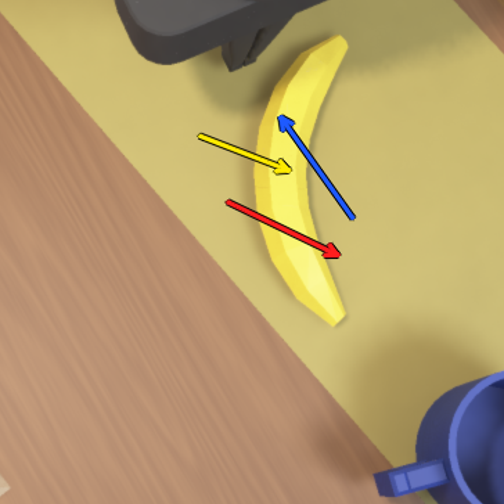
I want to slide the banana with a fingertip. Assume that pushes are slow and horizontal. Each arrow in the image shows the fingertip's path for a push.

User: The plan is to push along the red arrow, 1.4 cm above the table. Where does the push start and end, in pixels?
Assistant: From (228, 202) to (337, 254)

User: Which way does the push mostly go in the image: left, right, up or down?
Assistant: right

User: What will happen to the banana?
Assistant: It slides, and turns counterclockwise by about 30° (seen from above).
